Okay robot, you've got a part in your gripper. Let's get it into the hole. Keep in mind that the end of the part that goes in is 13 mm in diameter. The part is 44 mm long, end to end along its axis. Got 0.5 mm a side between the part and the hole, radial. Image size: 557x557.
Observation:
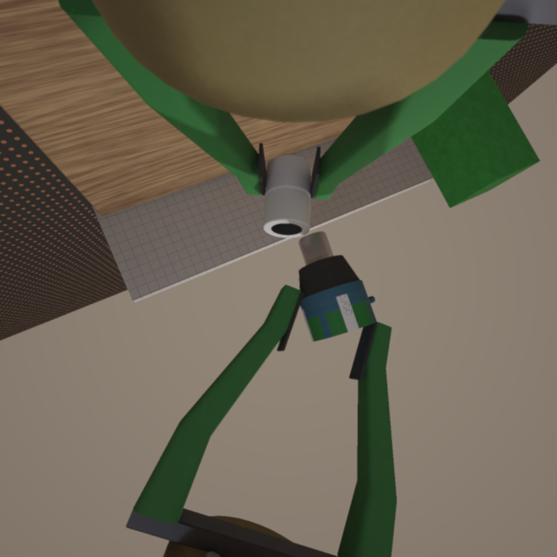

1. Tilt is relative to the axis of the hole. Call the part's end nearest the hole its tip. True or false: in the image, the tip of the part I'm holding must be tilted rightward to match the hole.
True

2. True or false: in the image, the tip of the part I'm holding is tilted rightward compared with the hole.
False

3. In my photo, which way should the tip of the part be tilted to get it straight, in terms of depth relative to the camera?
Away from the camera

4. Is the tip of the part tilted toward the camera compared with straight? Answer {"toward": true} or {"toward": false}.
{"toward": true}

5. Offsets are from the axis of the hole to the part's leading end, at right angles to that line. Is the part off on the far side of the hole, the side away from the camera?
Yes
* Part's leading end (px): (311, 237)
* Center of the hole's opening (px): (286, 229)
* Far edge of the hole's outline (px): (286, 235)
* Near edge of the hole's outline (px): (286, 223)
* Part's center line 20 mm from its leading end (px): (326, 279)
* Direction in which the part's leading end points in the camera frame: [-0.30, -0.94, 0.14]
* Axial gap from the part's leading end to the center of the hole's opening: 2.3 mm
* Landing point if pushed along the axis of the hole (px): (311, 232)
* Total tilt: 20°
